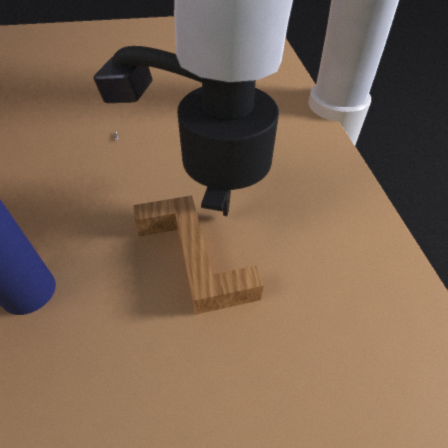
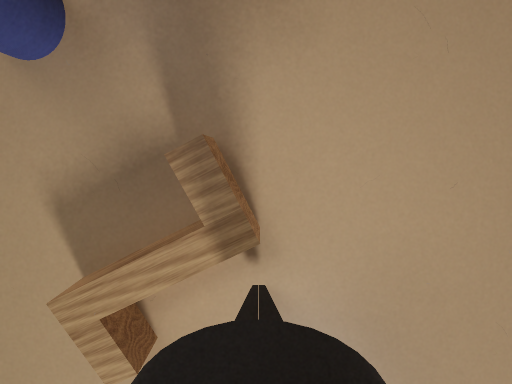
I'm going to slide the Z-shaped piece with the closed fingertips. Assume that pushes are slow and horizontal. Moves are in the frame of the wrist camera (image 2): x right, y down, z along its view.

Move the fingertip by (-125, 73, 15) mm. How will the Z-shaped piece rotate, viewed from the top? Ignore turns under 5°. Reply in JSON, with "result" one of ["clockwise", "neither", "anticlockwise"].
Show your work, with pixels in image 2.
The push goes from (258, 287) to (82, 382).
In image 2, it goes mostly left.
The center of mass is at (160, 262). Projected to the push's height, it's at (164, 258).
The push's line passes below the center of mass.
Pushing left, below the center of mass, turns it clockwise.
Answer: {"result": "clockwise"}
